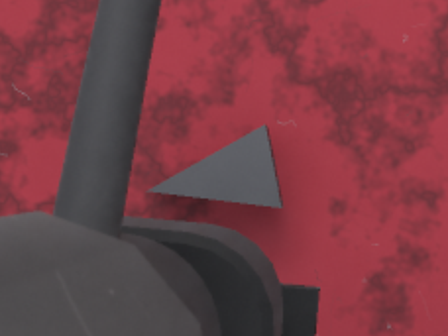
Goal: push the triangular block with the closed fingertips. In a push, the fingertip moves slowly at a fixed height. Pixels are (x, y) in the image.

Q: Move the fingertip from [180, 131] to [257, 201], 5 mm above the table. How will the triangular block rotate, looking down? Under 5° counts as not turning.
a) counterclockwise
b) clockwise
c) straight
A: a
